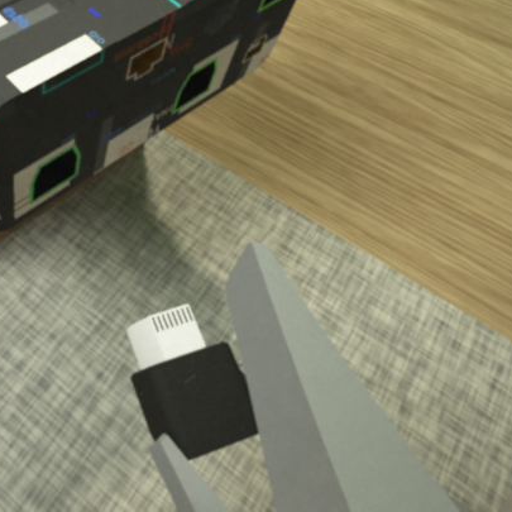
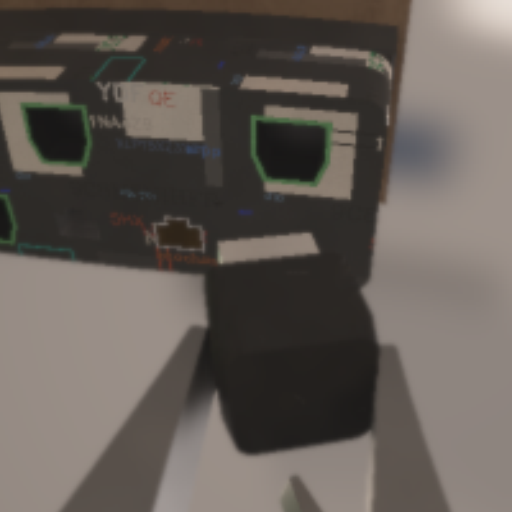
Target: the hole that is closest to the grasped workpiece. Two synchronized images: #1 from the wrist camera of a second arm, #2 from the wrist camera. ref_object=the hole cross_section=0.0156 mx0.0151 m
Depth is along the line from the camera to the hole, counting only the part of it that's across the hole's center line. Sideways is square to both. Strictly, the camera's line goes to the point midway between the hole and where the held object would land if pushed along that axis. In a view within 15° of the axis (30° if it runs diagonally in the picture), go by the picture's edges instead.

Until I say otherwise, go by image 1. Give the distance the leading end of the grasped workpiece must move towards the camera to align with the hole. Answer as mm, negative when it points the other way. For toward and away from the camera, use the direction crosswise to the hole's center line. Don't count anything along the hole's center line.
4.6

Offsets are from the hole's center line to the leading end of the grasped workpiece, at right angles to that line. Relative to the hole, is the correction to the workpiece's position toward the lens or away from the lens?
Toward the lens

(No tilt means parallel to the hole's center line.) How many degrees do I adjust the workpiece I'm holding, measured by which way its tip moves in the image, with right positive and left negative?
-21.7°
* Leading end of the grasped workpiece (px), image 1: [160, 315]
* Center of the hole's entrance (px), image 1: [55, 173]
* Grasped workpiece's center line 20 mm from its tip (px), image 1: [192, 399]
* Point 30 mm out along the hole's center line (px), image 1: [127, 251]
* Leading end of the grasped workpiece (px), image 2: [265, 274]
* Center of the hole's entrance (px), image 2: [290, 152]
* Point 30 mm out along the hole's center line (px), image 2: [267, 238]
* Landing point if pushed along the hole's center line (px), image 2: [303, 130]
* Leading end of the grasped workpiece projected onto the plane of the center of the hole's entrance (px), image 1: [47, 189]

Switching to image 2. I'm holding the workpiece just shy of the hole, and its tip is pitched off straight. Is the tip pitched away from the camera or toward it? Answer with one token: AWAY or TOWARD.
AWAY

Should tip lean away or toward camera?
toward
